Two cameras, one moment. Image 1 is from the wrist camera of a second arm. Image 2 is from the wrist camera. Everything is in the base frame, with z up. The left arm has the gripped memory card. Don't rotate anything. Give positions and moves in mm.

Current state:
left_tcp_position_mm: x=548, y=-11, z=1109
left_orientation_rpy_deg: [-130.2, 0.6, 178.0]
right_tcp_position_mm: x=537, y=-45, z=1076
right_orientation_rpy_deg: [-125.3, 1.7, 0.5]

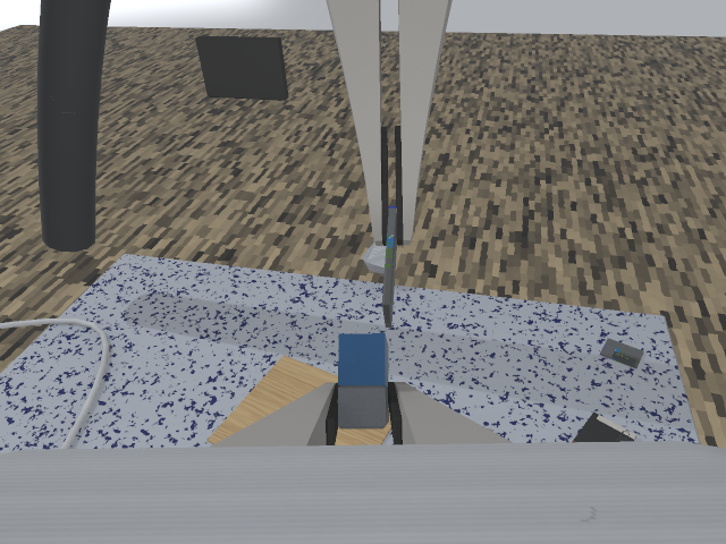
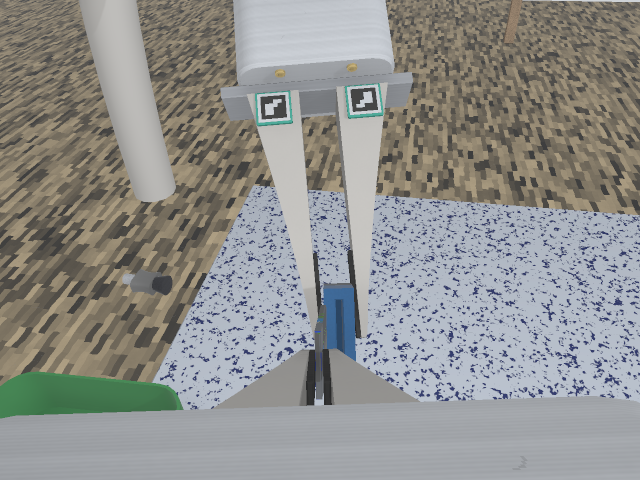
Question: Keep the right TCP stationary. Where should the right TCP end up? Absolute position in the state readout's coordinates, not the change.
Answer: x=537, y=-45, z=1076
